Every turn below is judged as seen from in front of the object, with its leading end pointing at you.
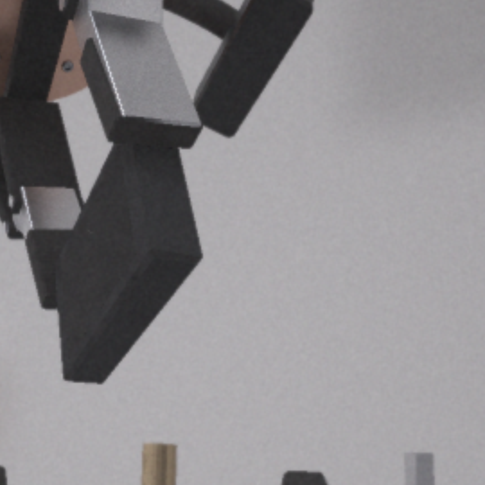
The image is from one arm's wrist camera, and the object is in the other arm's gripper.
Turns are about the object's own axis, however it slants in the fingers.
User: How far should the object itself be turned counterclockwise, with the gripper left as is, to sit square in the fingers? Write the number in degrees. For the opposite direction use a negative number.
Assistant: 3
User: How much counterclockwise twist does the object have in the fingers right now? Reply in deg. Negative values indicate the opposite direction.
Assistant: -3
